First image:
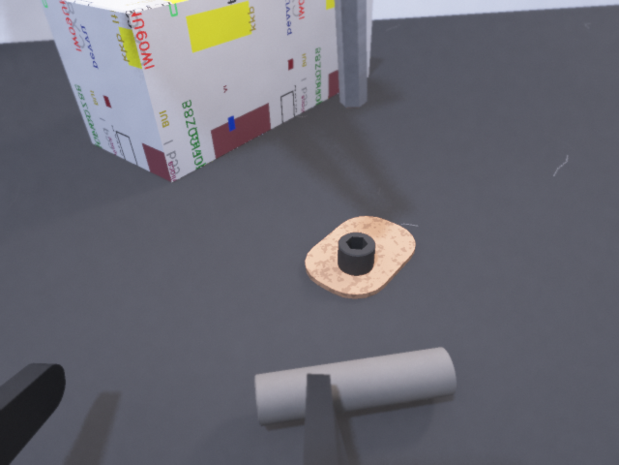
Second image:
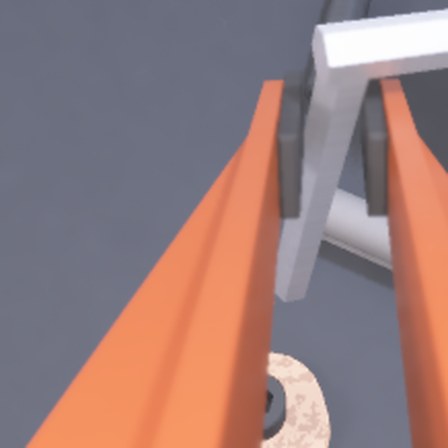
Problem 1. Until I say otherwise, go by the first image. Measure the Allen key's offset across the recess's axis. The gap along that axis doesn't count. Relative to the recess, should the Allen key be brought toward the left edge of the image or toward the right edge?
It should be brought toward the right edge.

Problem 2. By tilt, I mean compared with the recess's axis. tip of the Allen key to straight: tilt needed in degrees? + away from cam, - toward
-5°

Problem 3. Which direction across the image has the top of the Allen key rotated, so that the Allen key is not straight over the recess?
Left

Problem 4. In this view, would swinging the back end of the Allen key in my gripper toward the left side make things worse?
Yes

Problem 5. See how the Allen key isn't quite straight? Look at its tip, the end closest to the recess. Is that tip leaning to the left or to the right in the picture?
Right

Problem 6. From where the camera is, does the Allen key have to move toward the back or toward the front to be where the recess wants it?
back

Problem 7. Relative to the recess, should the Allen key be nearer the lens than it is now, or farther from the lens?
Farther

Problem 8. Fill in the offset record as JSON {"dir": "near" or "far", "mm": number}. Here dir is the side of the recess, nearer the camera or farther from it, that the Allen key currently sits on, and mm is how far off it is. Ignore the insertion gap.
{"dir": "near", "mm": 7.0}
